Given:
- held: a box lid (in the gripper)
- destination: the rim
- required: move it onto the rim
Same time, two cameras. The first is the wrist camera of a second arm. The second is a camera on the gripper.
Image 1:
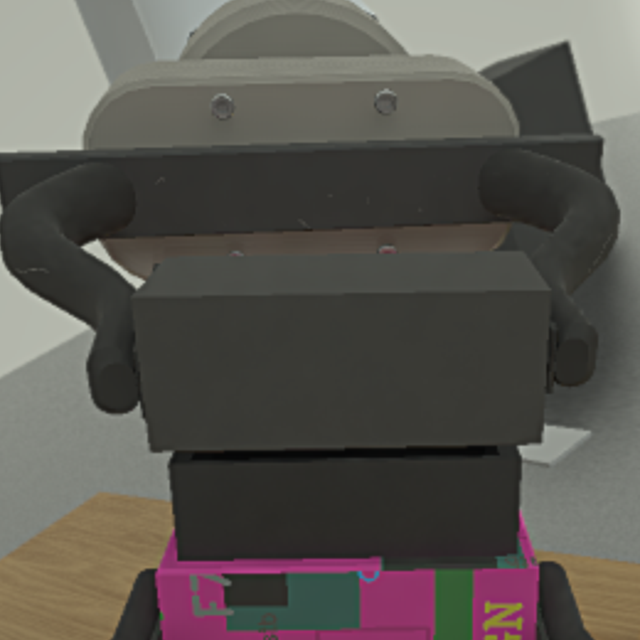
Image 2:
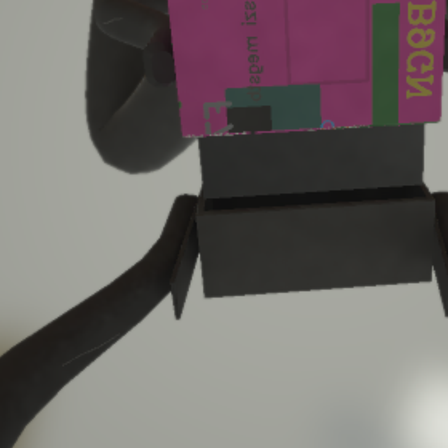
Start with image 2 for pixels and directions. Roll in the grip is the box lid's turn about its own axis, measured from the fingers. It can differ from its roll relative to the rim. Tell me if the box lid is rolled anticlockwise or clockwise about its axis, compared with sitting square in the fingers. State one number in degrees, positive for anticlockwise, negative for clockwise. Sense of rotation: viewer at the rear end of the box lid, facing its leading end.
-6
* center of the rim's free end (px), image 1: [346, 434]
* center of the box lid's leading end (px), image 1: [348, 417]
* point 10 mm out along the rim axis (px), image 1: [345, 367]
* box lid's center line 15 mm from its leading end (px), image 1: [345, 313]
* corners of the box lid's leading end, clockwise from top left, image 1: [180, 392], [517, 386], [542, 445], [149, 453]
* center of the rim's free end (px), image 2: [311, 174]
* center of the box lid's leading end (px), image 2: [312, 184]
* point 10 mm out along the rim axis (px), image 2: [312, 213]
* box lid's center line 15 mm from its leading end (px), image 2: [314, 242]
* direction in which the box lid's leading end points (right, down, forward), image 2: [-0.02, -0.94, -0.35]
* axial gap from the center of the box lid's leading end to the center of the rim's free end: 2.6 mm
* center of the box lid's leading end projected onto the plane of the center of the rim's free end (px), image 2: [312, 174]
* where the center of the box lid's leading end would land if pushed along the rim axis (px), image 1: [348, 434]
